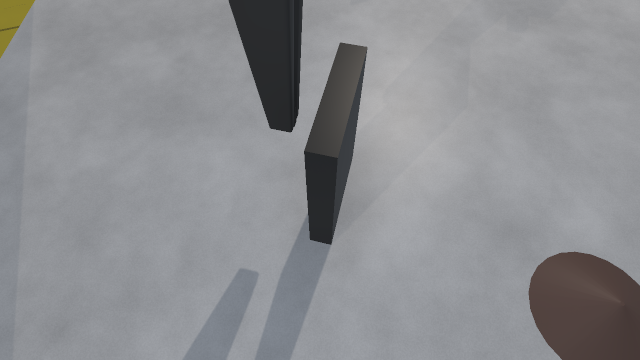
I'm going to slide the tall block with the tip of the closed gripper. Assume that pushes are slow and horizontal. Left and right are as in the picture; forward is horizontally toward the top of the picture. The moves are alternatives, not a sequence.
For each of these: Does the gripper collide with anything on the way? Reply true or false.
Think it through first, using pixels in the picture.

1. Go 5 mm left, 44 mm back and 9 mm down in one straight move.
Path of the gripper's tip: (284, 122) to (268, 213)
Height above the table: 63 mm to 55 mm
Nothing is in the way.
Answer: false

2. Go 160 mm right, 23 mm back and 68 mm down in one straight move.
Path of the gripper's tip: (284, 122) to (555, 224)
Height above the table: 63 mm to -4 mm
After 13 mm, a finger hits the tall block at (321, 101).
Answer: true

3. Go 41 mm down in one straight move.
Path of the gripper's tip: (284, 122) to (290, 168)
Height above the table: 63 mm to 23 mm
Nothing is in the way.
Answer: false

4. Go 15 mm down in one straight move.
Path of the gripper's tip: (284, 122) to (287, 141)
Height above the table: 63 mm to 48 mm
Nothing is in the way.
Answer: false
